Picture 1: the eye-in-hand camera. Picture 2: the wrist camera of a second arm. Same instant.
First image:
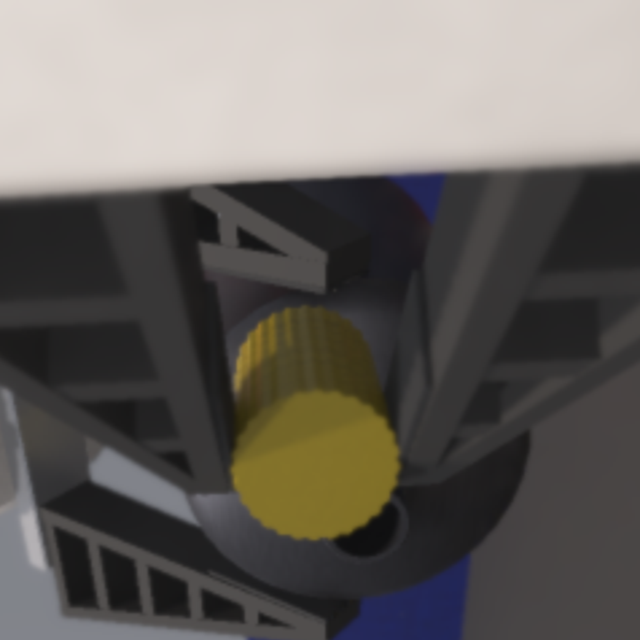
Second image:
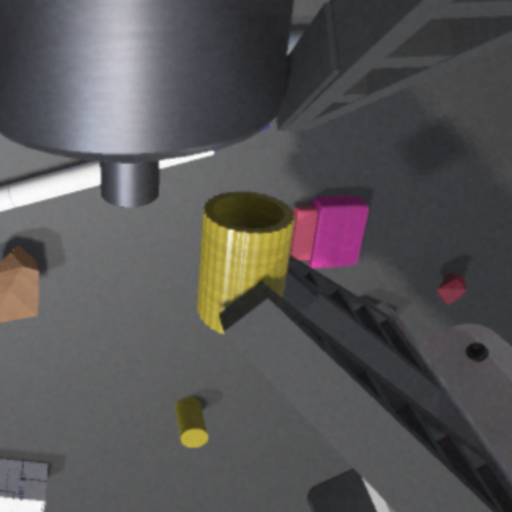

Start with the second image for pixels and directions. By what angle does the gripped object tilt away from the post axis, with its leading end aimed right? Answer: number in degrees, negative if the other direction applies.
0.0
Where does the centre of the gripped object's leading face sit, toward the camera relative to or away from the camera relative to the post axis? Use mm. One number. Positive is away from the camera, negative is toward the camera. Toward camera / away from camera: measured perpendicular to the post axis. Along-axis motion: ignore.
-4
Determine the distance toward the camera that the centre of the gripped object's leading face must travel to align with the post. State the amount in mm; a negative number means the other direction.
-4
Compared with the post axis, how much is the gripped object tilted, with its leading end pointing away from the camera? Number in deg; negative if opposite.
0.0
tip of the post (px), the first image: (366, 526)
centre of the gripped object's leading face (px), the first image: (304, 374)
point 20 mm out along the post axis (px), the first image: (382, 617)
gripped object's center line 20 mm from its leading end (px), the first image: (313, 450)
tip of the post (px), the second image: (129, 194)
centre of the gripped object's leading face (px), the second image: (248, 211)
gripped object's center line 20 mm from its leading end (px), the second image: (239, 295)
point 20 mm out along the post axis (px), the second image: (130, 274)
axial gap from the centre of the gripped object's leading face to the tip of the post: 0 mm
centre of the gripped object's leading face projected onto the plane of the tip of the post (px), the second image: (248, 210)
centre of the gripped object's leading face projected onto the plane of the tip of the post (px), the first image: (304, 373)
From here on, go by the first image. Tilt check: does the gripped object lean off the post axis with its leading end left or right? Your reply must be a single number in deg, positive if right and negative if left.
0.0
